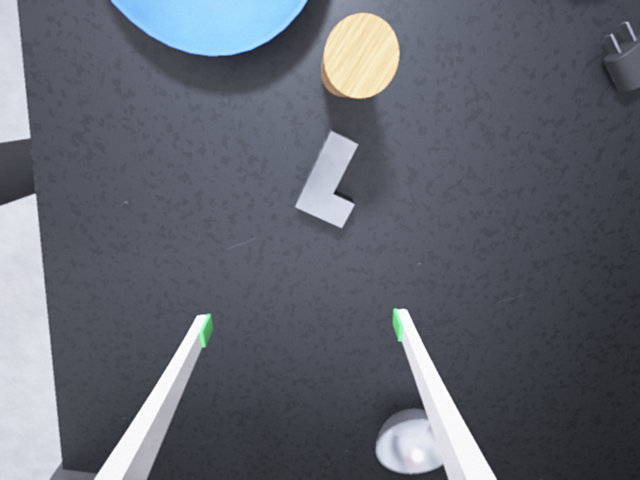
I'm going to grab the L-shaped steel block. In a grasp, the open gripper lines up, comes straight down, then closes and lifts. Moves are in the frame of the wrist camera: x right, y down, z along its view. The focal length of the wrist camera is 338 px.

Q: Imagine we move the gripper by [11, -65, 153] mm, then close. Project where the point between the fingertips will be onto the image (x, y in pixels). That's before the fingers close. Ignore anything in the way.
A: [321, 218]

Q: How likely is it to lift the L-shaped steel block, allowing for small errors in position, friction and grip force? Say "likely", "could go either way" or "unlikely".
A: unlikely

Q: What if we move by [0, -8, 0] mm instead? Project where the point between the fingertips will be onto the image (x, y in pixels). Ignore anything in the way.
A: [302, 303]

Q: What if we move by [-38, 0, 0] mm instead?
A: [232, 318]

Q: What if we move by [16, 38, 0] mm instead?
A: [332, 389]

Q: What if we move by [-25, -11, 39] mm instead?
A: [268, 287]

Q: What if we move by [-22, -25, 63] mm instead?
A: [276, 264]

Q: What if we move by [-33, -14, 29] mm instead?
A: [252, 286]
